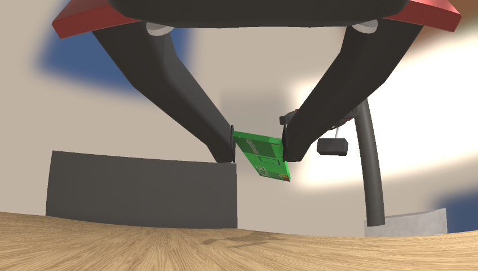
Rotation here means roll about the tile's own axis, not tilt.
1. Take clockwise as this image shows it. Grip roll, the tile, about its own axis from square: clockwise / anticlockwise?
clockwise
